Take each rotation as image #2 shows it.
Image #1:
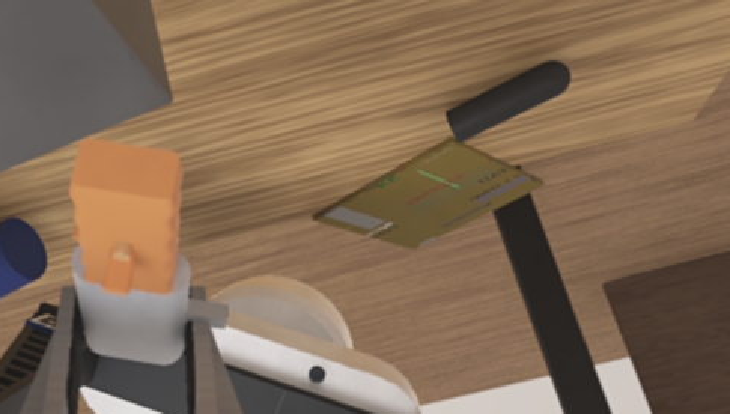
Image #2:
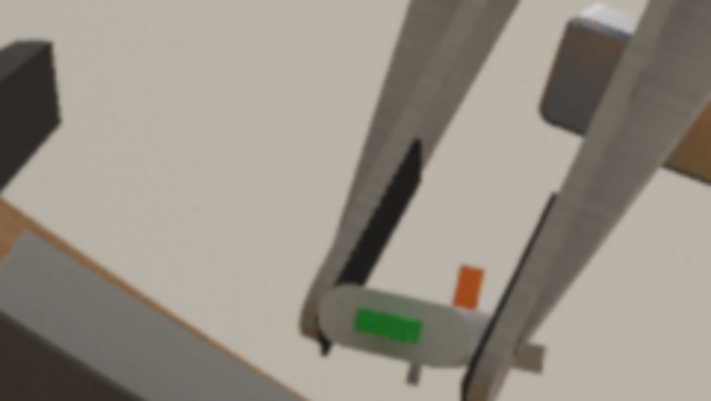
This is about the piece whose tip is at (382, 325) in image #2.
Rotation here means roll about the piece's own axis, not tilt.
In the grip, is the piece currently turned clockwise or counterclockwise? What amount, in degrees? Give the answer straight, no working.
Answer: counterclockwise, 9.9°
